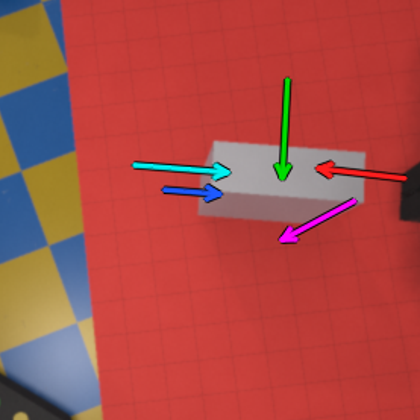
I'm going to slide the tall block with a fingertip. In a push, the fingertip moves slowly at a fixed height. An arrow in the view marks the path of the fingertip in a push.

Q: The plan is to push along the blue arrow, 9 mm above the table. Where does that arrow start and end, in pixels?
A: From (164, 189) to (219, 194)

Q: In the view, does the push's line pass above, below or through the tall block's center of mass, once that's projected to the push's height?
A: Through it

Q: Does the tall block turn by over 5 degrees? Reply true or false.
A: false
